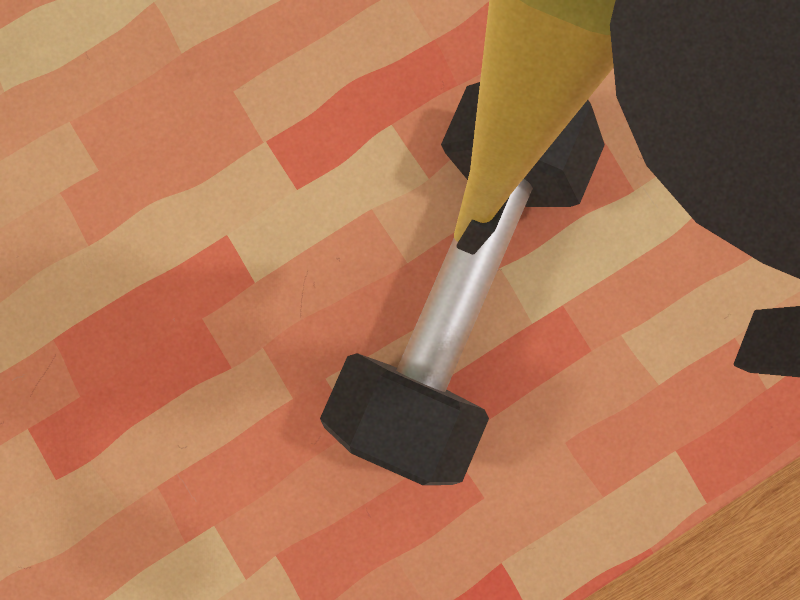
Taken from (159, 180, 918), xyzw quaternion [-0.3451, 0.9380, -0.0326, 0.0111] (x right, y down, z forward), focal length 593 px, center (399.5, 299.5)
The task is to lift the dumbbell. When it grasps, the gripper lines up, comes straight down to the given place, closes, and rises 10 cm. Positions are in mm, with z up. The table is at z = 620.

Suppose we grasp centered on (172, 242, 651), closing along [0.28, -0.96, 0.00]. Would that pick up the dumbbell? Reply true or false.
false
